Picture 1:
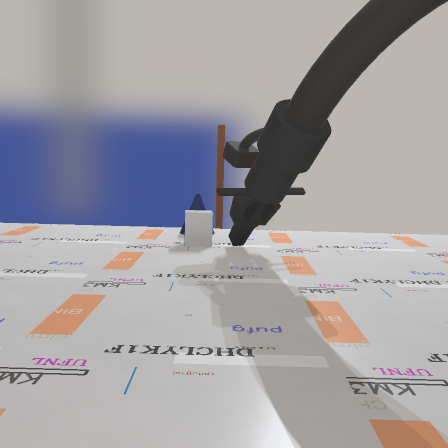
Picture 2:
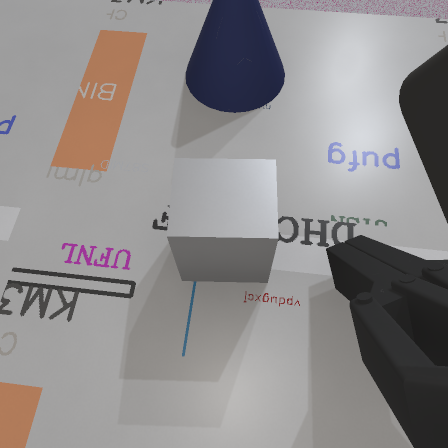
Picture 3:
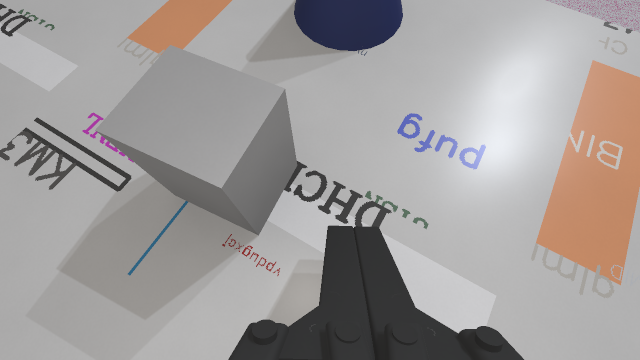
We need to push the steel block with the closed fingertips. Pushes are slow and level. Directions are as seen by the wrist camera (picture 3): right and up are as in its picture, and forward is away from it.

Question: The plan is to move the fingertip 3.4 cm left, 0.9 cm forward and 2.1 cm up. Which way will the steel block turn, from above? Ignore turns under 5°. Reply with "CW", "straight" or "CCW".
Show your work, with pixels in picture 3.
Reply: The push goes from (352, 252) to (258, 188).
In picture 3, it goes mostly left.
The center of mass is at (219, 151). Projected to the push's height, it's at (232, 171).
The push's line passes through the center of mass.
Pushing left, through the center of mass, slides it with almost no turn.
Answer: straight
